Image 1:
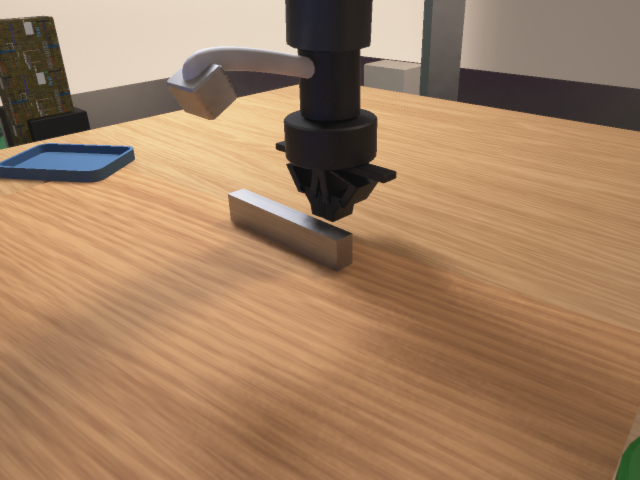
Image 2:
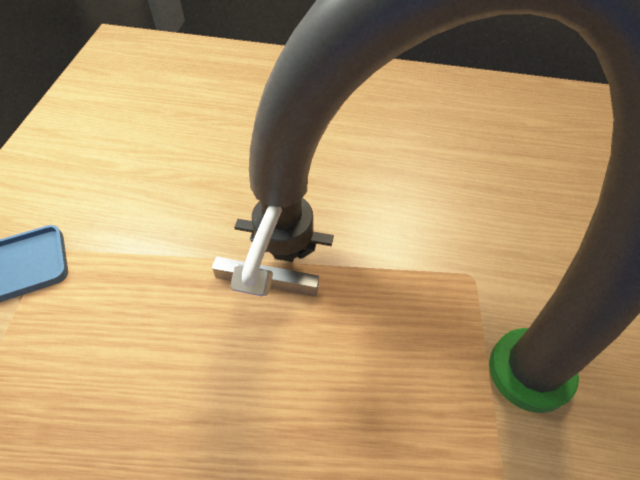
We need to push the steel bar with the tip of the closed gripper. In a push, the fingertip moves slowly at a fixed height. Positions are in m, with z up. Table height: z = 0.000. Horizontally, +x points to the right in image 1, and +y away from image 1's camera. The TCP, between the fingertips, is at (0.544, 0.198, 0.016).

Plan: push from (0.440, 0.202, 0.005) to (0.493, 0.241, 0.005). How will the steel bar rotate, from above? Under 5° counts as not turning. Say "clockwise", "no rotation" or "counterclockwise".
clockwise
